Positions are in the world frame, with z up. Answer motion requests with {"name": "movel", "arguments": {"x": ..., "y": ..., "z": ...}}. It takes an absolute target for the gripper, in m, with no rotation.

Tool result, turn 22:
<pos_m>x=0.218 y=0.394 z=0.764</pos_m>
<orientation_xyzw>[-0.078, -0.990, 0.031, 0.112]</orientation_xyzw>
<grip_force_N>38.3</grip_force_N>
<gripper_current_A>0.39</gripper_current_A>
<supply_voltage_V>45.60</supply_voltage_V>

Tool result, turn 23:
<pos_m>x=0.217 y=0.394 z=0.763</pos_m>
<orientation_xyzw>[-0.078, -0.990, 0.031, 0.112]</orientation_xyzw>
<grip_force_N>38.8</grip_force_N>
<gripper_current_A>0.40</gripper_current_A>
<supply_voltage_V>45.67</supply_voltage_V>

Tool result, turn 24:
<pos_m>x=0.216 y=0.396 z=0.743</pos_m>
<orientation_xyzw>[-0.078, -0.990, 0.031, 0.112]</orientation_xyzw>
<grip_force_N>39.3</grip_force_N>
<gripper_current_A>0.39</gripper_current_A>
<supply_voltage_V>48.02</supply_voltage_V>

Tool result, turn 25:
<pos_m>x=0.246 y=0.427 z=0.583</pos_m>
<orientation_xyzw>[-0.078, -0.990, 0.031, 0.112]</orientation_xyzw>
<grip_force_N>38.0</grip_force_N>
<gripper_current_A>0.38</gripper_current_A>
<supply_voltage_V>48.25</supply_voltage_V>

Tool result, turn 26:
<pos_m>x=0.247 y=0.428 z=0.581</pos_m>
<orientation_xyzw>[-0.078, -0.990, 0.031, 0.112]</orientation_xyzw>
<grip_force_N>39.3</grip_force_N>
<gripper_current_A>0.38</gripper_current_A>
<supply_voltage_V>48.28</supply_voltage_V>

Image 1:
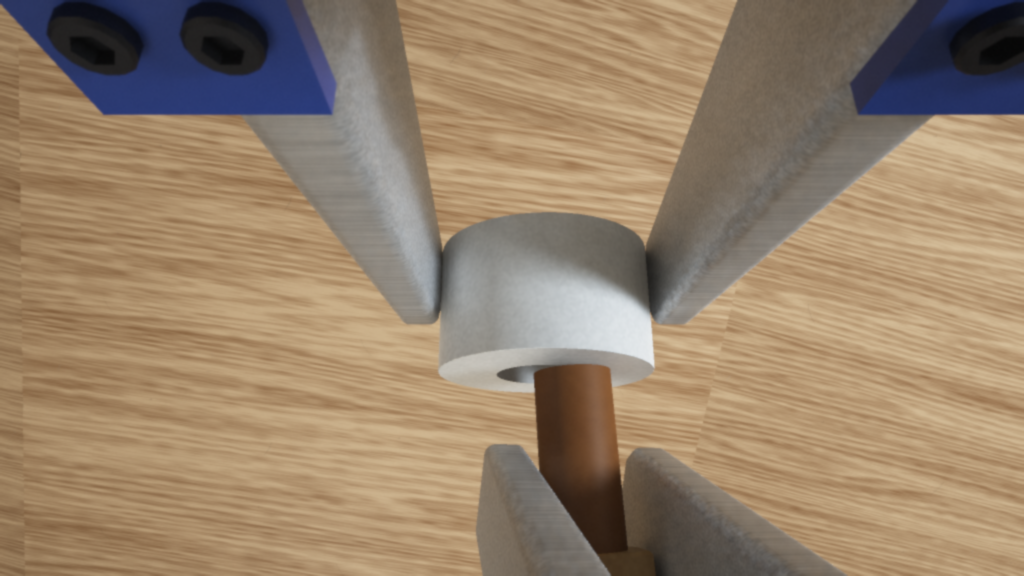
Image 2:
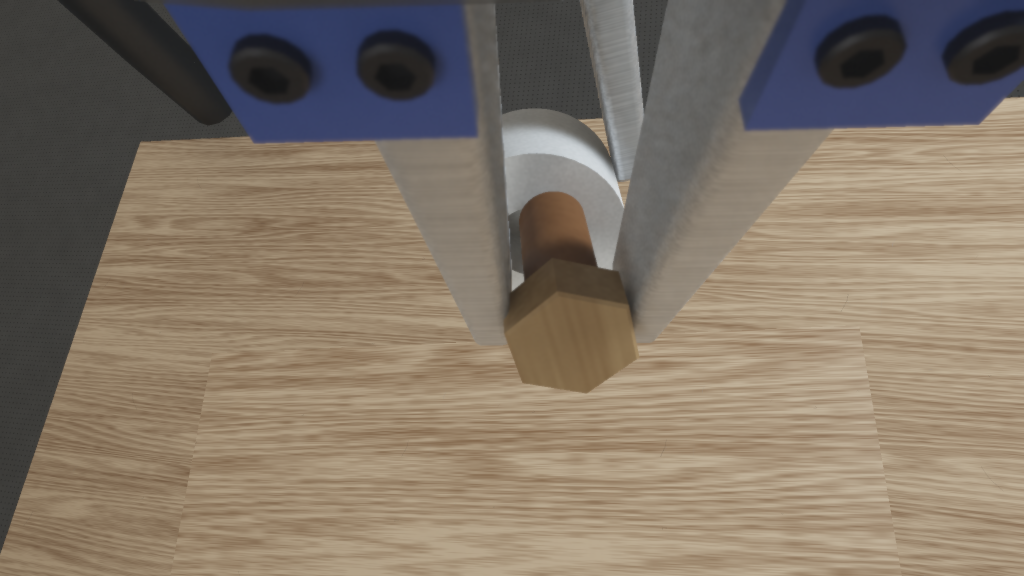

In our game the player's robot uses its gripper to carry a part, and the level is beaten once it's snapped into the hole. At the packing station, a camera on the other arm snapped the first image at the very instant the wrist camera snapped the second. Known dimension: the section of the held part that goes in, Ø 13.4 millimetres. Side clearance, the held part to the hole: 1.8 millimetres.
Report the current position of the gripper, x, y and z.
x=0.247 y=0.428 z=0.581
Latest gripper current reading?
0.38 A
